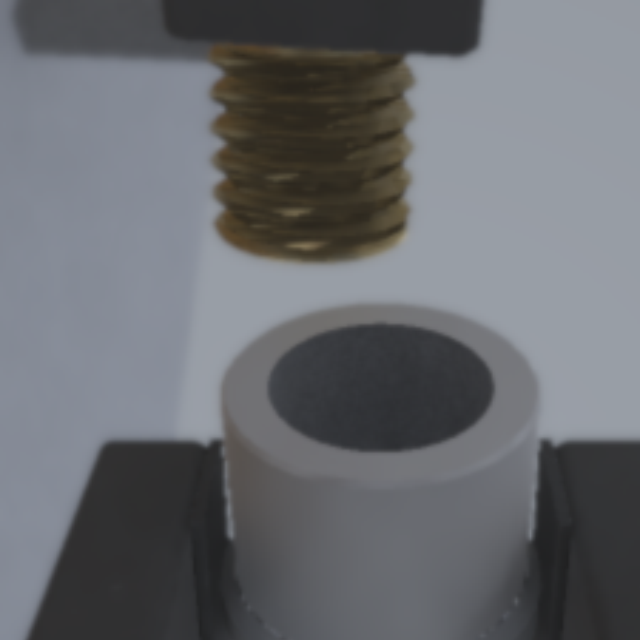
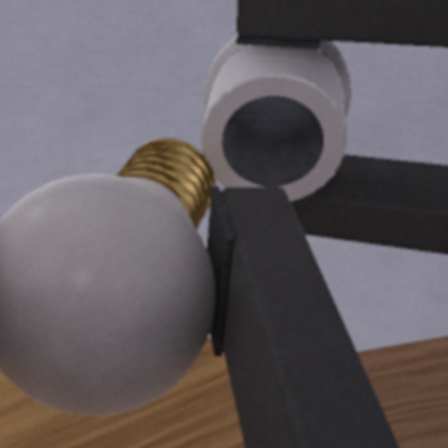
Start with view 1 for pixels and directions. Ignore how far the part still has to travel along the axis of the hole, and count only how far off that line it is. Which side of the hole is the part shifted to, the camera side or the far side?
The far side, 17.3 mm.

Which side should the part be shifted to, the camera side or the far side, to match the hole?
The camera side, 17.3 mm.

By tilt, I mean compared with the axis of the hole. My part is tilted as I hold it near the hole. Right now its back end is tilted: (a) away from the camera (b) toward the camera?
a

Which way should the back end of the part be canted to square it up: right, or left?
It should be canted left.

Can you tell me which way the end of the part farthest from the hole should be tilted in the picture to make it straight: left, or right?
Left

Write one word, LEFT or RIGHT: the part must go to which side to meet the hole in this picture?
RIGHT
